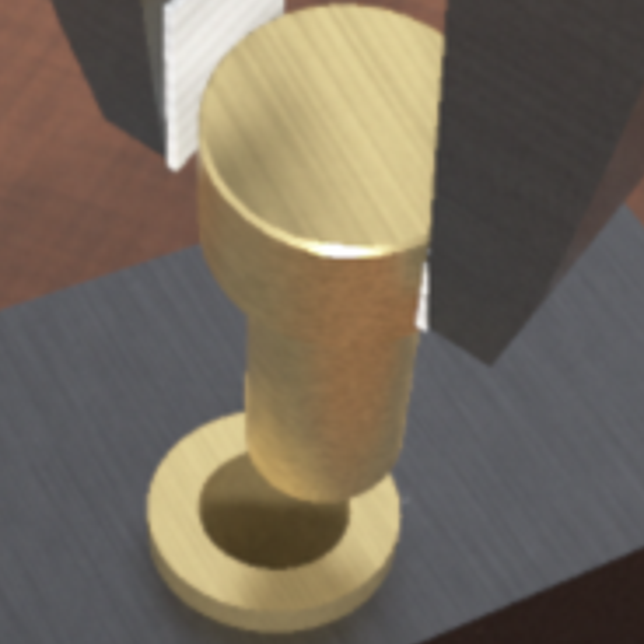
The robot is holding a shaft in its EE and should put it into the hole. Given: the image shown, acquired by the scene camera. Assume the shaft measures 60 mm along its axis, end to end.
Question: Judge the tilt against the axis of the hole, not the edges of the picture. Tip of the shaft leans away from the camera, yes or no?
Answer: Yes
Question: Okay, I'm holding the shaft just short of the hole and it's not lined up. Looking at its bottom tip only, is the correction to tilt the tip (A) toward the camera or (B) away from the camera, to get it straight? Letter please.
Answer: A
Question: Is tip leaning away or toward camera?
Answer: away
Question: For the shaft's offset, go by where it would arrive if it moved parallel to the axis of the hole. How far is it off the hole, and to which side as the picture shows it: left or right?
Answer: 4.8 mm to the right
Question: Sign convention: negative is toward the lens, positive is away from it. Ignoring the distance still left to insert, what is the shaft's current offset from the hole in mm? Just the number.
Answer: -0.8
